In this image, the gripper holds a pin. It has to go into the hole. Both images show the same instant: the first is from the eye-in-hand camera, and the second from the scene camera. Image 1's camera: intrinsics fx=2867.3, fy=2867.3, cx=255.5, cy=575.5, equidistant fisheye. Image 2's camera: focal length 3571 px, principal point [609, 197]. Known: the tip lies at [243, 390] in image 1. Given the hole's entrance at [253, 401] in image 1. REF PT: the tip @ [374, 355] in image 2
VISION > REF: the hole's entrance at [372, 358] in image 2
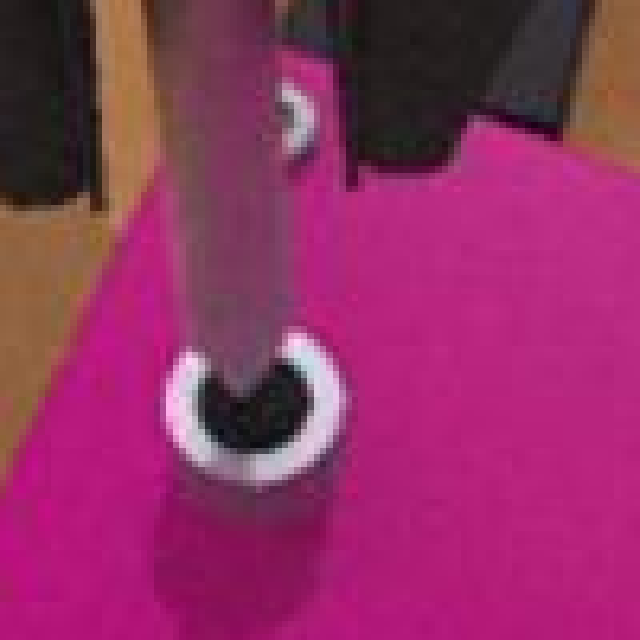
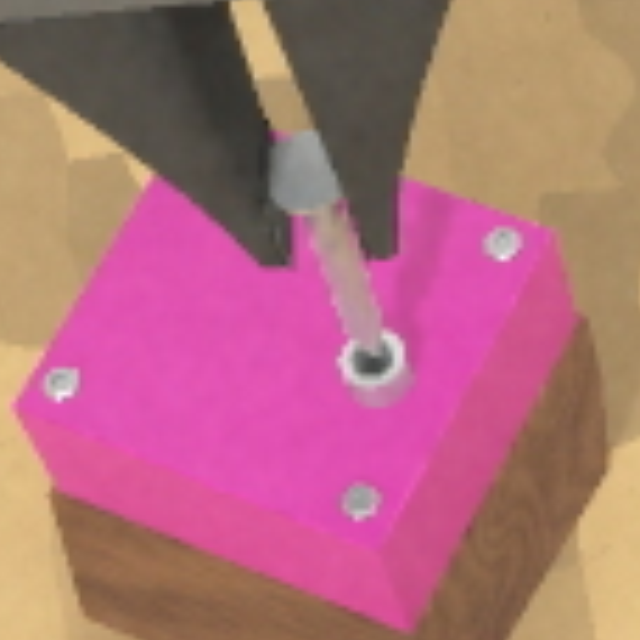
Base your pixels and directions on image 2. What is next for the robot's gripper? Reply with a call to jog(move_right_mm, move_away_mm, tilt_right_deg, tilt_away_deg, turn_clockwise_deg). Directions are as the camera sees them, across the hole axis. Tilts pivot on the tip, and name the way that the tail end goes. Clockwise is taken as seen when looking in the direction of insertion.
jog(-0.4, 0.3, 0, 0, 0)

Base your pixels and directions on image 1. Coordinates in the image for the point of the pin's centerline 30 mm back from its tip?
[216, 90]

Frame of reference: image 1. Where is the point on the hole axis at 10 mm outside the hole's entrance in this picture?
[246, 315]

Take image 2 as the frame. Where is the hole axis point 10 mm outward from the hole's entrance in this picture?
[359, 322]

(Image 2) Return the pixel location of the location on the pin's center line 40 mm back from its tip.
[320, 204]

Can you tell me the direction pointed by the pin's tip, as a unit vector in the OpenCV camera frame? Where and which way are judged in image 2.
[0.12, 0.52, 0.84]

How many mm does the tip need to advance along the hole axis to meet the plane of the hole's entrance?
1.0 mm

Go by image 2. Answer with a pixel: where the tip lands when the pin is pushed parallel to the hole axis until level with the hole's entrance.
[376, 359]

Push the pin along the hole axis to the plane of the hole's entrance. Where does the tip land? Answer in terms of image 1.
[244, 398]
